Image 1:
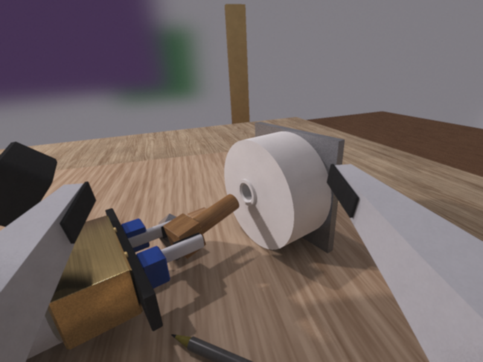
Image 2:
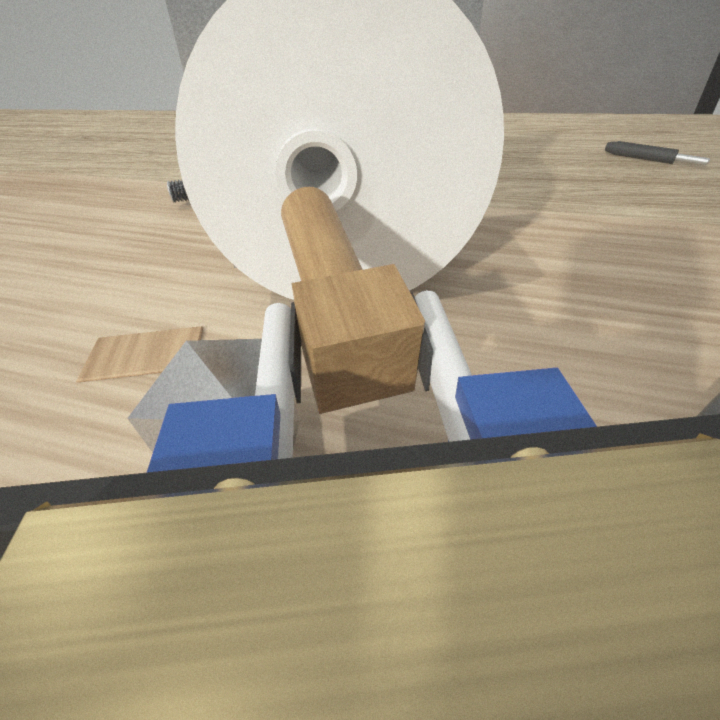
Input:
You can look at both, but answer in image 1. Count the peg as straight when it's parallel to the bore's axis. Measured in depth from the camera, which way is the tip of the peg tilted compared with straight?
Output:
Away from the camera
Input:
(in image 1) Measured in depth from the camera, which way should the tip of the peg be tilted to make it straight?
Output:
Toward the camera
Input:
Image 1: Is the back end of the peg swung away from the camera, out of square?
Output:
No
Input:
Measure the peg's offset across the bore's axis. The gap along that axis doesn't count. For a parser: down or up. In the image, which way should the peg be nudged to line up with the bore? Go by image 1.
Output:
up
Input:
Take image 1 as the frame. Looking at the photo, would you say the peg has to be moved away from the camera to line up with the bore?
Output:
No
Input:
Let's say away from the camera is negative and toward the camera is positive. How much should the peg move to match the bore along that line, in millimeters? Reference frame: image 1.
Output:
+6.3 mm
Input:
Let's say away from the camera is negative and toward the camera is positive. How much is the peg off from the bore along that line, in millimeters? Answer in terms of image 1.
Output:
-6.3 mm
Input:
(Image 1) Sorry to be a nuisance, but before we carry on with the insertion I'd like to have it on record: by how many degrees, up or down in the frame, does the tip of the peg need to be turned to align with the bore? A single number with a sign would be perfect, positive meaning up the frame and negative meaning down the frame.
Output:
-13°
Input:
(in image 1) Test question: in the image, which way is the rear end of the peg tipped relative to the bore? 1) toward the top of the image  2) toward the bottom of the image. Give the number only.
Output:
2
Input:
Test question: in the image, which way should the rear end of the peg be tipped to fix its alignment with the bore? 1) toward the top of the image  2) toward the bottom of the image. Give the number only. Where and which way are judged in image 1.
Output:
1
